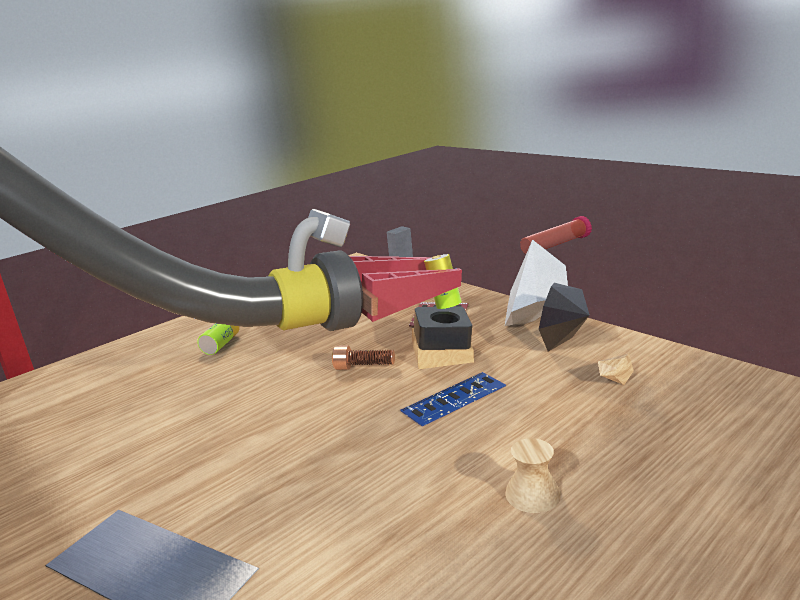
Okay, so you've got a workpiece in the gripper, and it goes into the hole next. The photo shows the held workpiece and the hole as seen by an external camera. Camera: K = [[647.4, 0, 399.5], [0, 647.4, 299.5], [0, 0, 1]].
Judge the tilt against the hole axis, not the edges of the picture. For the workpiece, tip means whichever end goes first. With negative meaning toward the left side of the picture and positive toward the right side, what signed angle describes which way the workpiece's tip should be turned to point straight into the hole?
-18°

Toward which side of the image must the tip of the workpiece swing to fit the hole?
Left

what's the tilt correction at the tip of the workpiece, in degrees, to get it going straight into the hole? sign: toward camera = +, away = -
-10°

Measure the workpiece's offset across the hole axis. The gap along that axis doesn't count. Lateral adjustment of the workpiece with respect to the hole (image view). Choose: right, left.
Left
